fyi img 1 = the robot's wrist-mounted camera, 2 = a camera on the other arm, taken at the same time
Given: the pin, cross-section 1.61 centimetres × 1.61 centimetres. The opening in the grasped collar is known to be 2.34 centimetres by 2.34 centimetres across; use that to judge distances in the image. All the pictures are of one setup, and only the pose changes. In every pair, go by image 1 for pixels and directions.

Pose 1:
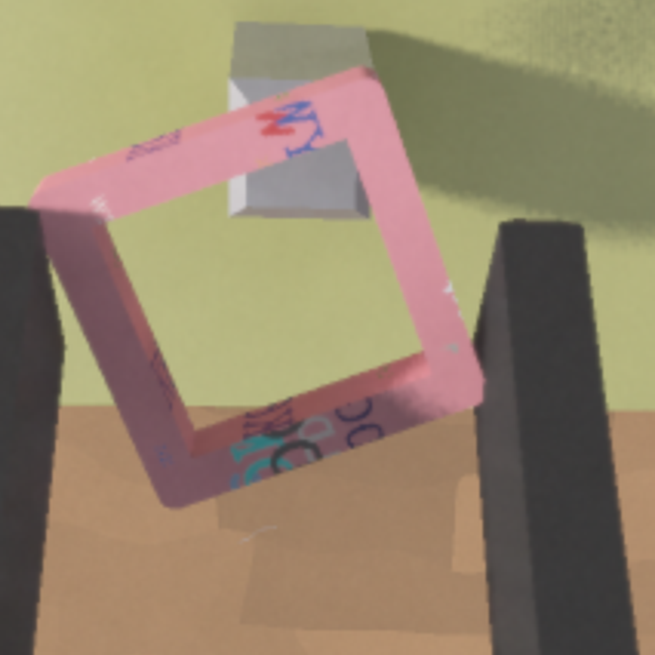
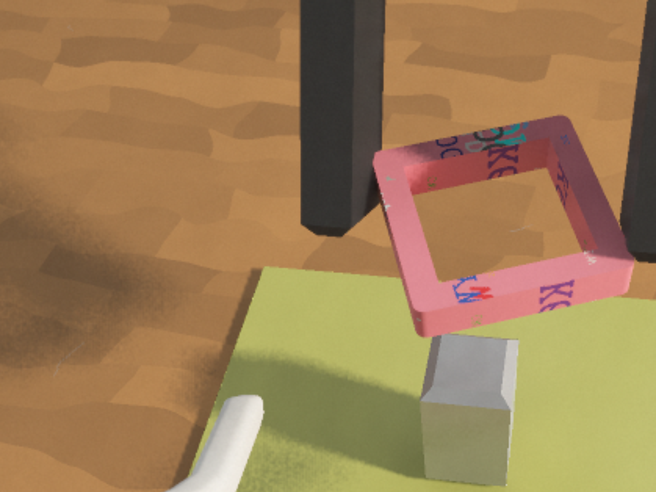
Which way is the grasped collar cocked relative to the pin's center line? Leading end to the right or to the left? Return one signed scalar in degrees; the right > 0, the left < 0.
-0.3

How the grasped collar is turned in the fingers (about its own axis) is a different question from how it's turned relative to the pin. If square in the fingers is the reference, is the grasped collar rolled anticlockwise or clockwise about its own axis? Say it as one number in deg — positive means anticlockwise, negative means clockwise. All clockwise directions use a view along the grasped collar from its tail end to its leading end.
21.4

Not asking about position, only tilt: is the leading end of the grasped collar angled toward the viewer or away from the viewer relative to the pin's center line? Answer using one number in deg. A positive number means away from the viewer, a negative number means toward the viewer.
5.4

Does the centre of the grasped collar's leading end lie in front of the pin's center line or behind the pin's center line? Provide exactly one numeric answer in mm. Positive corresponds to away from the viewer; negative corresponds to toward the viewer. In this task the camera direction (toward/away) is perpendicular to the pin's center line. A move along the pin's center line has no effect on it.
2.6

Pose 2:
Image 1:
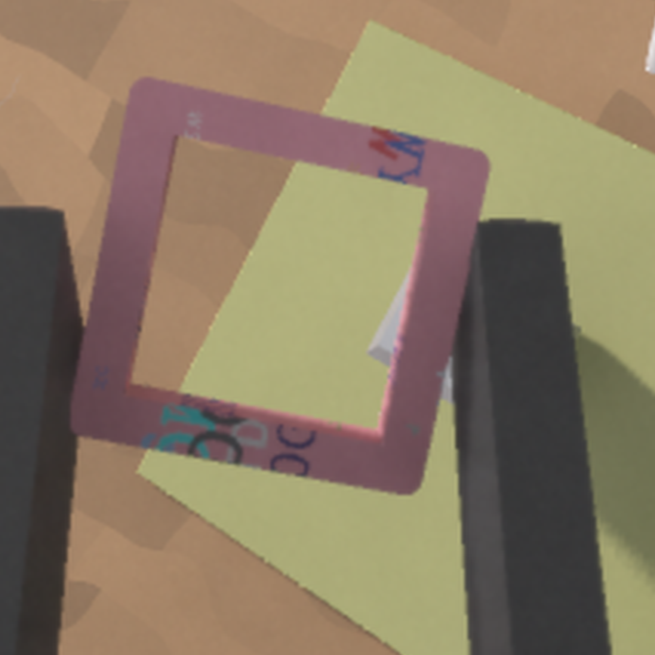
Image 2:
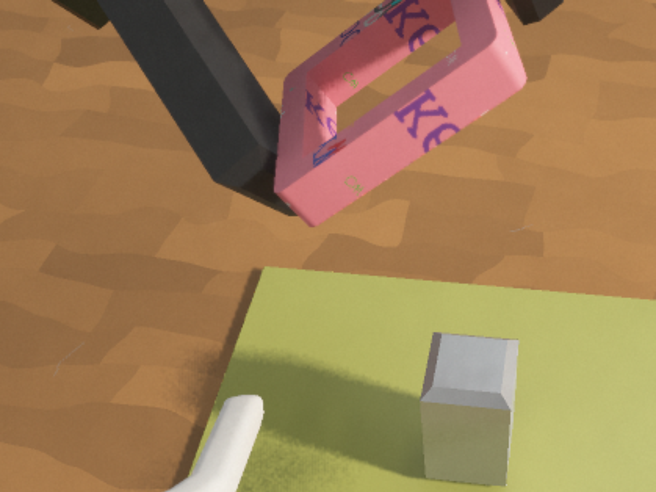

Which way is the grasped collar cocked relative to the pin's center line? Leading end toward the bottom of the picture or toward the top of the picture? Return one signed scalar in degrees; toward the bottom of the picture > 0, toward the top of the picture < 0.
-5.2

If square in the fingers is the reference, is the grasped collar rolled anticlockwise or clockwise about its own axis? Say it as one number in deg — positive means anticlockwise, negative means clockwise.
-10.3

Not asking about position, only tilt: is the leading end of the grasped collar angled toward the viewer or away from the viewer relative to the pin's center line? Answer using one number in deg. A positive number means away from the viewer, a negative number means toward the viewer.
33.1

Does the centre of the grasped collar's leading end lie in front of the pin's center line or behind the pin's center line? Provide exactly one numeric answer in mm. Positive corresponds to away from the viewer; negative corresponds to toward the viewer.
-8.5

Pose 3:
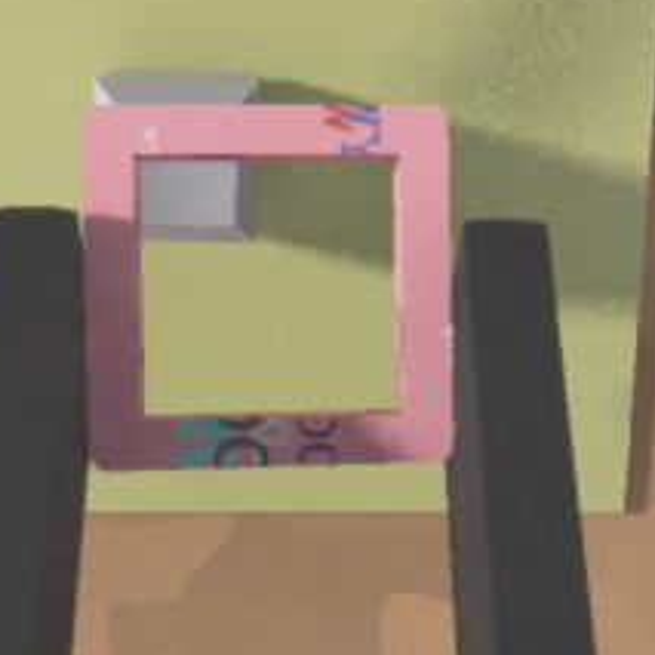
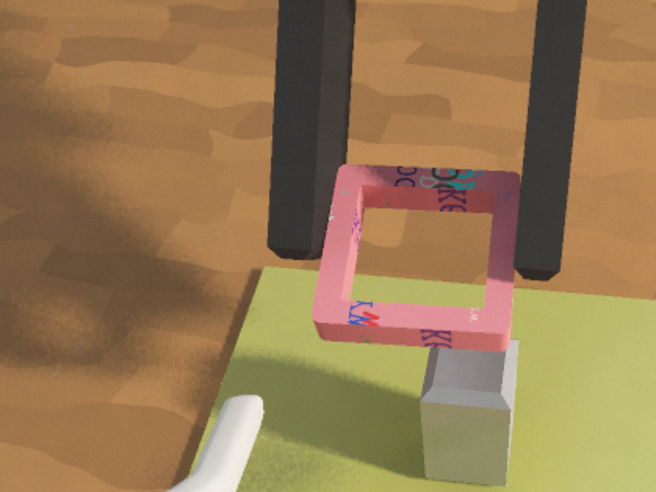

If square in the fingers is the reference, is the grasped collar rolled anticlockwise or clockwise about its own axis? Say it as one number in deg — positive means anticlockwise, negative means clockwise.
2.0

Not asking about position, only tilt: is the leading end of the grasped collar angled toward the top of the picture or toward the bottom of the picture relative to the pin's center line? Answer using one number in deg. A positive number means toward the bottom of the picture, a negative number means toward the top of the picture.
11.4

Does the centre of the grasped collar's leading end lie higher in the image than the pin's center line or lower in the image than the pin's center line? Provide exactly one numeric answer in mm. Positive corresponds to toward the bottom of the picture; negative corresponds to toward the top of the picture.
9.9

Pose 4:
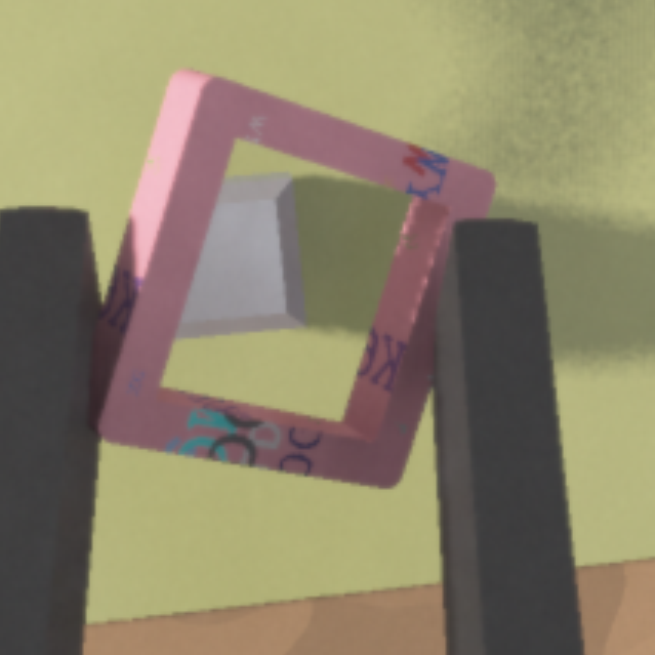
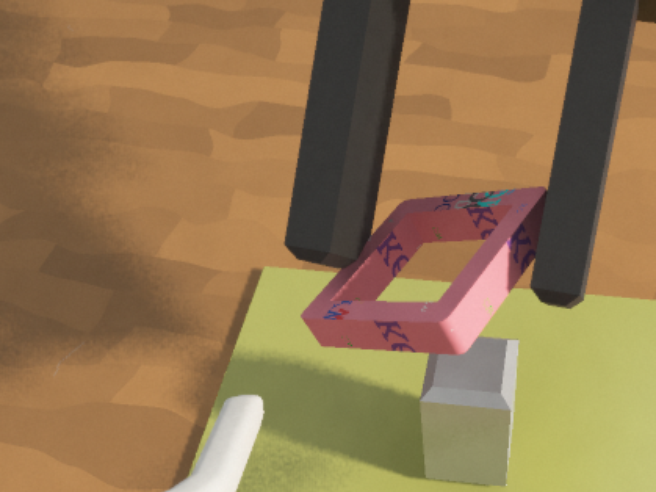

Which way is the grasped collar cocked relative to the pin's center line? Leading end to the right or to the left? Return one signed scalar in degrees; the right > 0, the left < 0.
-27.0

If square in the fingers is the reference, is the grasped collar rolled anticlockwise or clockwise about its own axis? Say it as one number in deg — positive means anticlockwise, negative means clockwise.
-18.3

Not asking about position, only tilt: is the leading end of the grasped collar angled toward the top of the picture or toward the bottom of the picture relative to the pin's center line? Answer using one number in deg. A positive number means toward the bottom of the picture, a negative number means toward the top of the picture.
-8.0

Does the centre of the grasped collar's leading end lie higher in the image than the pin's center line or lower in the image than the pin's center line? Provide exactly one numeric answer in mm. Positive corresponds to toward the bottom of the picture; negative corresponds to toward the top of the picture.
0.5

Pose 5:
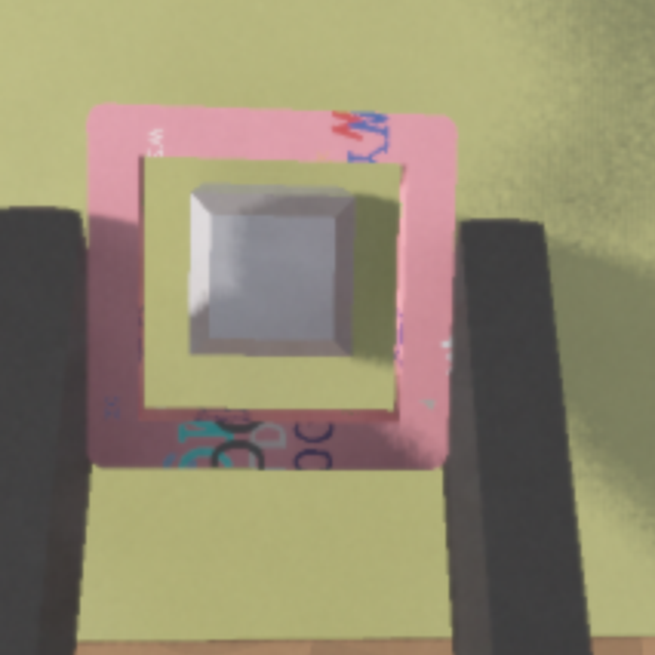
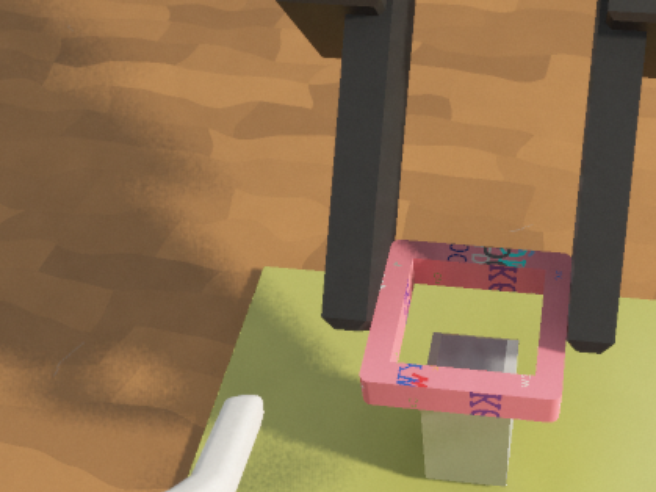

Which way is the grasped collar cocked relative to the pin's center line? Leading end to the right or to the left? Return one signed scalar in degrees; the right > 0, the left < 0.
0.0

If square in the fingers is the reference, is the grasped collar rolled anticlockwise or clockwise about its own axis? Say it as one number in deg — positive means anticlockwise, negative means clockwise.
0.0

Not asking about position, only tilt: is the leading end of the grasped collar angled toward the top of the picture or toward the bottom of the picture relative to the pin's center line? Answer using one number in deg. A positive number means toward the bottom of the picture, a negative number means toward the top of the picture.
0.0

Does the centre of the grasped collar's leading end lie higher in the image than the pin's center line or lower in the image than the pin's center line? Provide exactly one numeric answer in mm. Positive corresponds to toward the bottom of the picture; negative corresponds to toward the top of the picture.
0.0
